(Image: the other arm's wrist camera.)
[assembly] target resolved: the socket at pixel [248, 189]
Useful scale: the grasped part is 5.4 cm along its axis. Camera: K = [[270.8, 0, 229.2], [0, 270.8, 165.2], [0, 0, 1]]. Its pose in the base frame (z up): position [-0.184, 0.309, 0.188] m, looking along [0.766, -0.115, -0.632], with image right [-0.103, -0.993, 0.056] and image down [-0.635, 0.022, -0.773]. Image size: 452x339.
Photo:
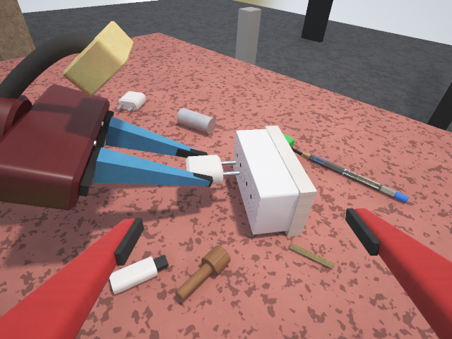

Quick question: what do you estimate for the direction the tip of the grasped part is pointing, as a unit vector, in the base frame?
[0.08, -1.00, 0.00]
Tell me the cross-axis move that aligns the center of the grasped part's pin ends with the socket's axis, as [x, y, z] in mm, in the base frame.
[-27.5, -2.1, -7.6]
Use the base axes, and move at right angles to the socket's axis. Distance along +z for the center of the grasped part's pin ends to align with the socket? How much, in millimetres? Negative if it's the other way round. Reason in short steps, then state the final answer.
Move down in the image ≈ 24.3 mm, along [-0.68, -0.05, -0.73]
Move farther from the camera ≈ -15.0 mm, along [0.73, 0.06, -0.68]
z: 24.3 × -0.73 + -15.0 × -0.68 = -7.5 mm
Answer: -7.5
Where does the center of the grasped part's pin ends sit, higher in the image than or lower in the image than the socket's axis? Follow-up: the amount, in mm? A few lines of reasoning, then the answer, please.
Tip at [237, 167], socket at [248, 189]
Gap along the axis ≈ 6.7 mm
Pushed straight in, it lands at [243, 167]
Its miss has a component of 23.2 px up in the image
Scale that way ≈ 0.95 px/mm
Offset = 23.2 / 0.95 = 24.4 mm
Answer: higher, 24.4 mm
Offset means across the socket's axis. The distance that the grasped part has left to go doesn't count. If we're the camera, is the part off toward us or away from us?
away from us
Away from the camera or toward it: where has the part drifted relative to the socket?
Away from it
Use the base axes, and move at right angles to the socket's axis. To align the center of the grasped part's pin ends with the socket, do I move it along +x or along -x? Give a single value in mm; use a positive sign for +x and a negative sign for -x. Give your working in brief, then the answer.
Move down in the image ≈ 24.3 mm, along [-0.68, -0.05, -0.73]
Move farther from the camera ≈ -15.0 mm, along [0.73, 0.06, -0.68]
x: 24.3 × -0.68 + -15.0 × 0.73 = -27.5 mm
Answer: -27.5
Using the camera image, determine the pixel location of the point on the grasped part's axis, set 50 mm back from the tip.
[190, 170]
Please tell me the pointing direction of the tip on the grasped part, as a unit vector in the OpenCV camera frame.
[0.98, -0.07, 0.17]
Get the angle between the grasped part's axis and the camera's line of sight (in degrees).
78 deg
